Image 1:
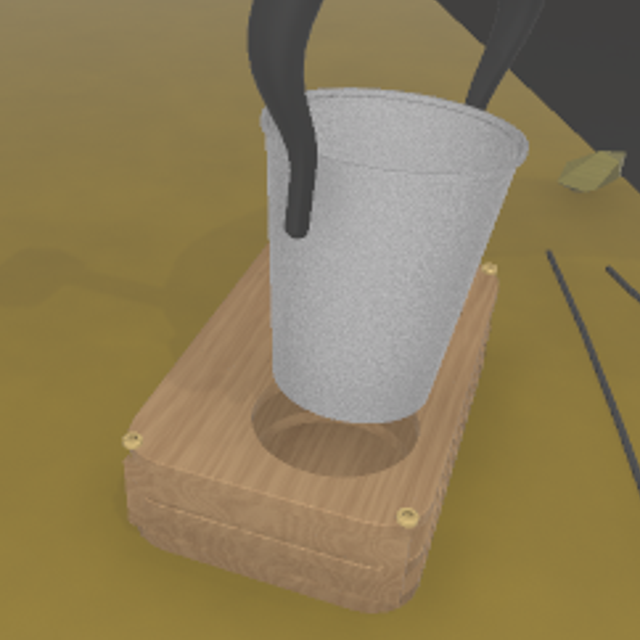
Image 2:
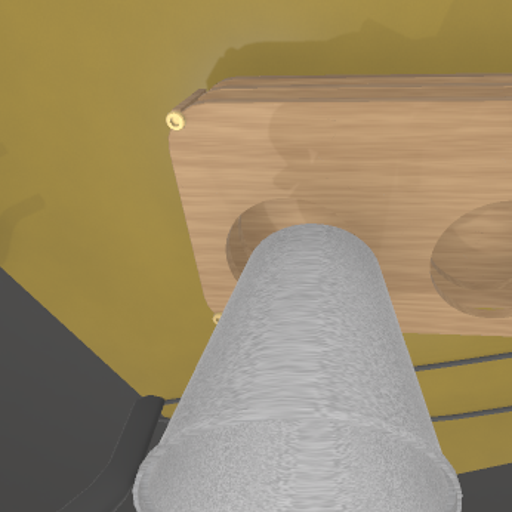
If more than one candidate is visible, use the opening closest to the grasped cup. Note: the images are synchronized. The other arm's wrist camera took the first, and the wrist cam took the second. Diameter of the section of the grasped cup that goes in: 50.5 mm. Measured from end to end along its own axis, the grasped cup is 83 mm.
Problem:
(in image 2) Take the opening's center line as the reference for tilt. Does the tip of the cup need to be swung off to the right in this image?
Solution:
Yes.
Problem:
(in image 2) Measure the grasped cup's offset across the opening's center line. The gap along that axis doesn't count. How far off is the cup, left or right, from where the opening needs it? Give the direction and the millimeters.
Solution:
9.5 mm right
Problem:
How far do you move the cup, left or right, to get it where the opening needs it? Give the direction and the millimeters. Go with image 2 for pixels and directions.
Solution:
9.5 mm left
